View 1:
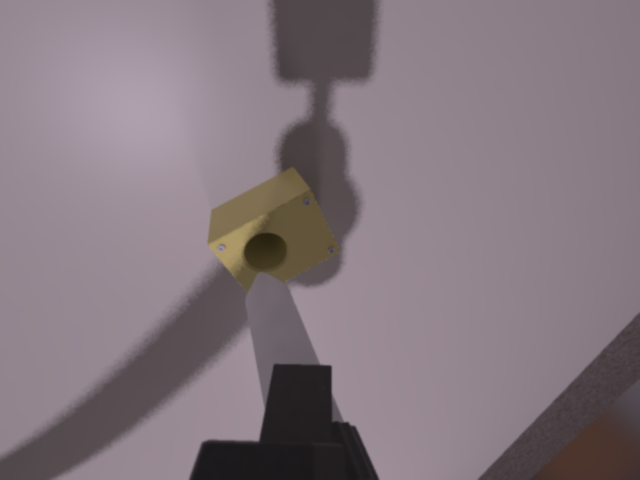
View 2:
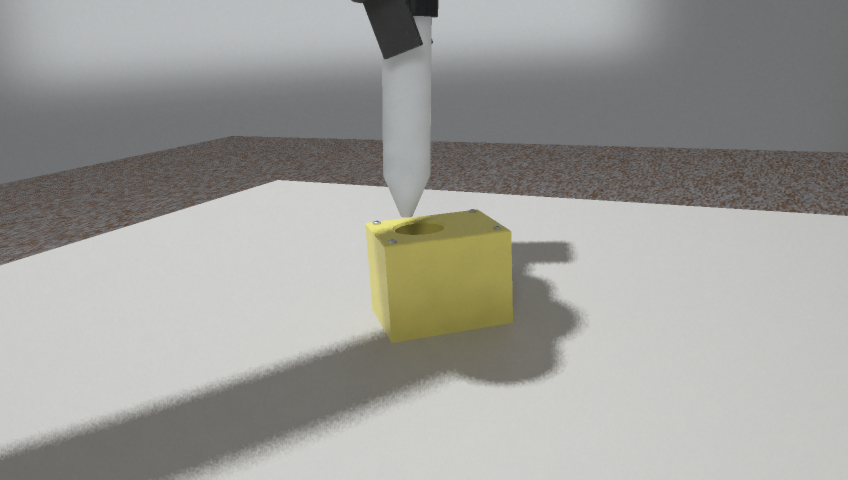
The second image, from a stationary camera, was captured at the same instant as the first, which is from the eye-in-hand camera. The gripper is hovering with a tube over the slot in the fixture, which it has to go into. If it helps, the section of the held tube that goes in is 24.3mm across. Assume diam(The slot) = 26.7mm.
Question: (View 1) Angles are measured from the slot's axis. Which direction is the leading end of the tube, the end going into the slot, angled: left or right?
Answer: left

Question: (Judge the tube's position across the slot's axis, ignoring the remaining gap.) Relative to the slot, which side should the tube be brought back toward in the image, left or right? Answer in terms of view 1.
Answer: Right

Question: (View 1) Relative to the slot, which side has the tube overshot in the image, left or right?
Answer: Left

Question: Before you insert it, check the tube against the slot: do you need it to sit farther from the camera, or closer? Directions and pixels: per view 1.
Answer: Closer
